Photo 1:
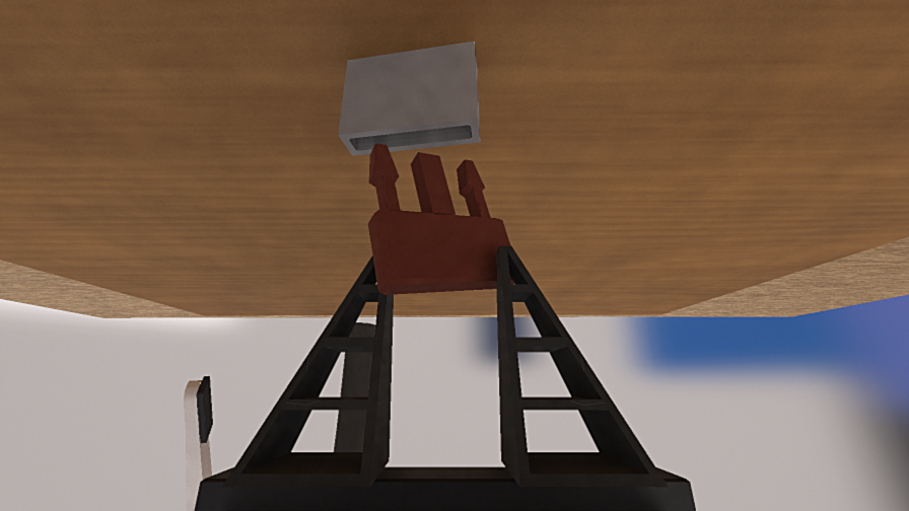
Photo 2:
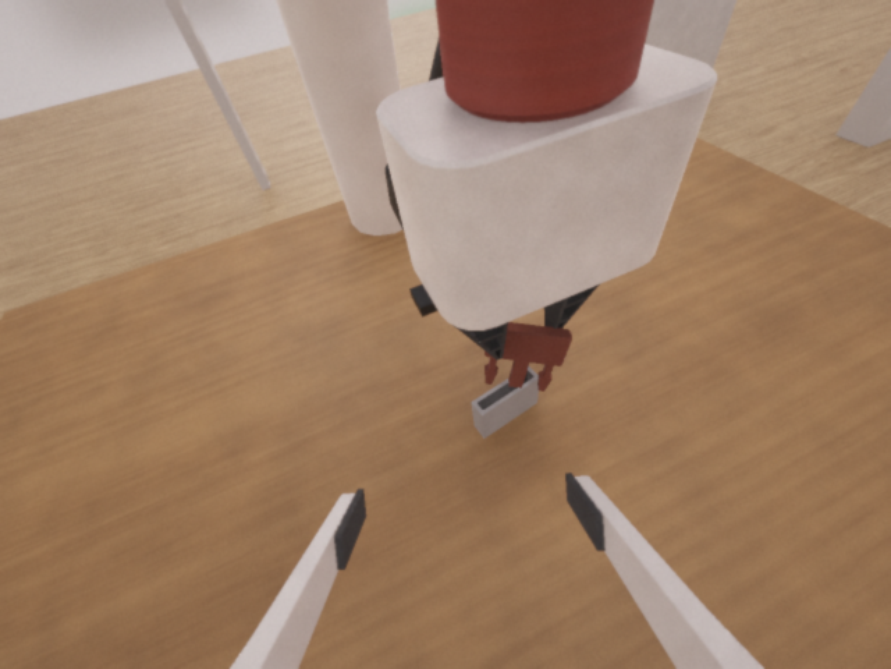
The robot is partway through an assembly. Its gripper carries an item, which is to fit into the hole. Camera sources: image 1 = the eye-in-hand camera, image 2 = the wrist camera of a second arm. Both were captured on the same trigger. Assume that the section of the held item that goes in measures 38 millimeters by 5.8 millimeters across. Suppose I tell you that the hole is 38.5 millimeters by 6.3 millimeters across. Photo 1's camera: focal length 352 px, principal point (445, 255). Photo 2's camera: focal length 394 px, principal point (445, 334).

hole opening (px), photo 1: (410, 138)
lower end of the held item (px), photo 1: (424, 158)
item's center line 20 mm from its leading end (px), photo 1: (438, 213)
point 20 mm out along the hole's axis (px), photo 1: (408, 194)
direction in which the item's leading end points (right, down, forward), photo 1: [-0.22, -0.90, 0.38]
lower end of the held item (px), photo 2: (514, 383)
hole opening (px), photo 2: (506, 389)
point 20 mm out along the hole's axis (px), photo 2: (506, 370)
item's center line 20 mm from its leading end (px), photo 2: (521, 360)
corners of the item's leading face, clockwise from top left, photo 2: (485, 376), (544, 383), (544, 391), (485, 383)
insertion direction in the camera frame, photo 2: [0.12, 0.63, 0.77]
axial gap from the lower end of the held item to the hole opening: 6.0 mm
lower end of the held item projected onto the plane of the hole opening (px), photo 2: (514, 389)
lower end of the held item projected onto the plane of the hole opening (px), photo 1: (425, 142)
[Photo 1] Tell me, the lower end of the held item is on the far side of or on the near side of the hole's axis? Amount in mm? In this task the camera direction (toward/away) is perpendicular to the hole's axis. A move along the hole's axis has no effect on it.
1.7 mm to the far side
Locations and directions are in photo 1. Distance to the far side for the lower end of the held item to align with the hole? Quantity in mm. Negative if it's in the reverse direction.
-1.7
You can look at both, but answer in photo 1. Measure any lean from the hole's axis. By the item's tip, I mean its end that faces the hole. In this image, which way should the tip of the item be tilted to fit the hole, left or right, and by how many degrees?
Right, 12 degrees
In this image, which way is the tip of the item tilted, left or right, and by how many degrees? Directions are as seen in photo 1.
Left, 12 degrees
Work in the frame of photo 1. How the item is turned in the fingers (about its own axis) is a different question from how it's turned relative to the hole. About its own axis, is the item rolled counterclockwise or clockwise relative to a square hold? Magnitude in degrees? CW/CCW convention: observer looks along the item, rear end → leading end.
29° clockwise
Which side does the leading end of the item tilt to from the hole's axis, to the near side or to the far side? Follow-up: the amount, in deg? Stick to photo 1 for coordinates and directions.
4° to the far side
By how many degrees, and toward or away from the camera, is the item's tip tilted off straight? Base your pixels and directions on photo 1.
4 degrees, away from the camera.
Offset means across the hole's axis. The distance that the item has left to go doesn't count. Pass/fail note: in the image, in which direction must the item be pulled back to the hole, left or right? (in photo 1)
Left
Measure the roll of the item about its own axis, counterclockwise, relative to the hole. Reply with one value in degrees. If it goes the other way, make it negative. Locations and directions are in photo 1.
-39
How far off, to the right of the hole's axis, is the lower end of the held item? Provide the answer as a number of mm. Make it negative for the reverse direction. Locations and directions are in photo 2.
5.0
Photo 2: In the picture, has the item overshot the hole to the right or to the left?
It has overshot to the right.
